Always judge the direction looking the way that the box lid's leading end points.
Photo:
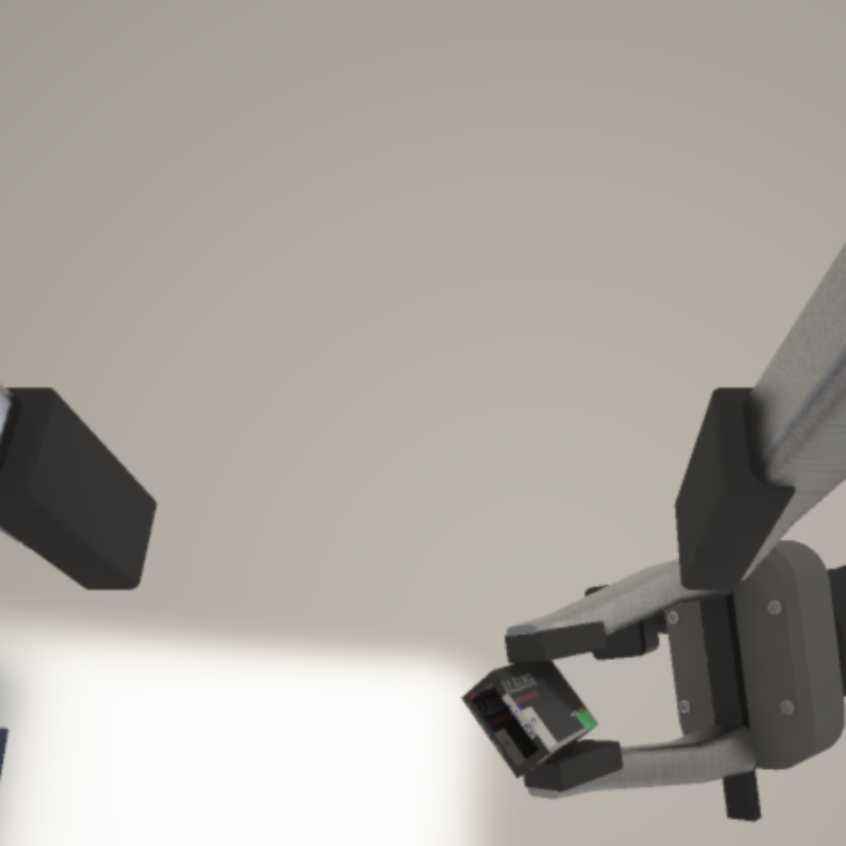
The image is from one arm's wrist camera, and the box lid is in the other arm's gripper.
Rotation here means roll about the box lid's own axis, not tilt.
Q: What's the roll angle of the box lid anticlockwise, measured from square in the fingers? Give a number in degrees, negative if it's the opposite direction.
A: -32
